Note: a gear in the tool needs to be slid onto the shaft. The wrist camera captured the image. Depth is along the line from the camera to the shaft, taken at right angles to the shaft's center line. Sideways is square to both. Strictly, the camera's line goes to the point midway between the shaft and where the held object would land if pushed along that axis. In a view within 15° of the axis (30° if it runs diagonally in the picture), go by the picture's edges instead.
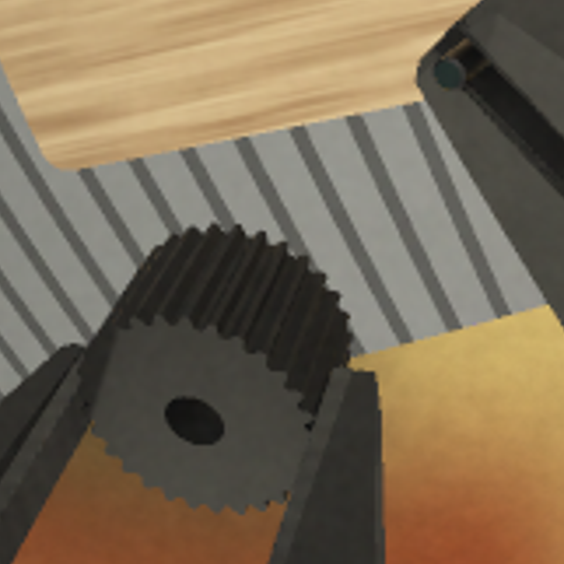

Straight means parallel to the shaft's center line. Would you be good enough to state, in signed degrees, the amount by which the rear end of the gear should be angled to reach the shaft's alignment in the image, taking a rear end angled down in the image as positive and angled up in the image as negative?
-12.9°
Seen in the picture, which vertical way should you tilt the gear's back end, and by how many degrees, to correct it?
Up, 12.9°
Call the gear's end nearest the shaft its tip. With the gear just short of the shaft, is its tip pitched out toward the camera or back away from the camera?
Back away from the camera
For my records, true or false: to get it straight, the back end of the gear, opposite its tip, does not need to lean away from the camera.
False
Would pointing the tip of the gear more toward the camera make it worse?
No
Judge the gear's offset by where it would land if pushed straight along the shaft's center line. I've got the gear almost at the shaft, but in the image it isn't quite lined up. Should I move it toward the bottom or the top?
top
